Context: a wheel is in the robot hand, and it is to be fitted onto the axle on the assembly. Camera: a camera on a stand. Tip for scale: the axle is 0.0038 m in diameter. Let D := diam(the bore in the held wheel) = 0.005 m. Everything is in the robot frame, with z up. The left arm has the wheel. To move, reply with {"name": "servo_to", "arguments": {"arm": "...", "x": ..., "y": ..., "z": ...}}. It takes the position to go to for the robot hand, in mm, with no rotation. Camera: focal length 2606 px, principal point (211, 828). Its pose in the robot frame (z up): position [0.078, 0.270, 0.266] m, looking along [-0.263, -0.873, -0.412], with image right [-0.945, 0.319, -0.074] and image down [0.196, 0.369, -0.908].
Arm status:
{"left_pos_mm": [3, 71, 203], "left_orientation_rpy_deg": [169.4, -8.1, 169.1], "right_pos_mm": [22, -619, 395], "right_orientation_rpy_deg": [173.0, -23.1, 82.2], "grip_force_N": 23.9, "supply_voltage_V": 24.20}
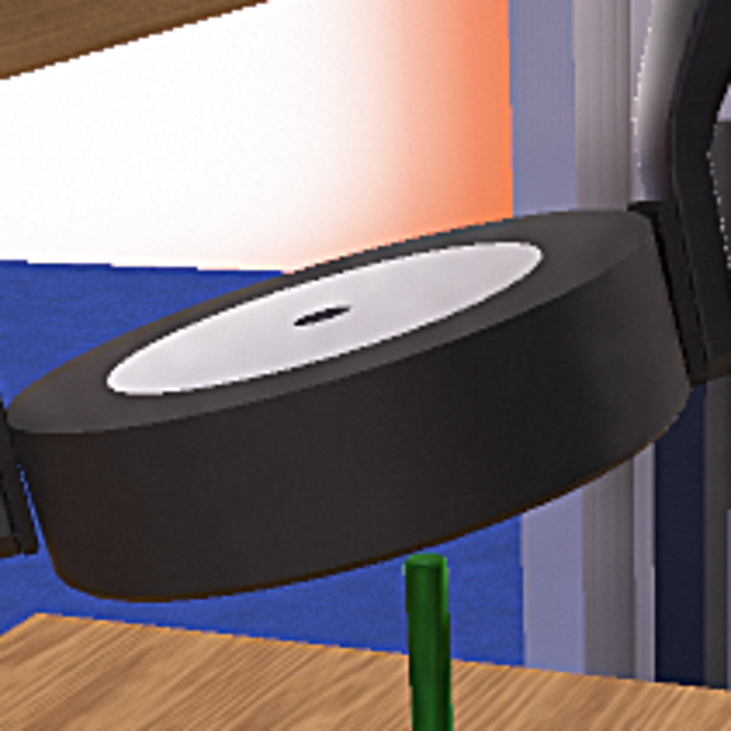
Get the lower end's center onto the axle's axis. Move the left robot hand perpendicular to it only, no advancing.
{"name": "servo_to", "arguments": {"arm": "left", "x": -3, "y": 69, "z": 203}}
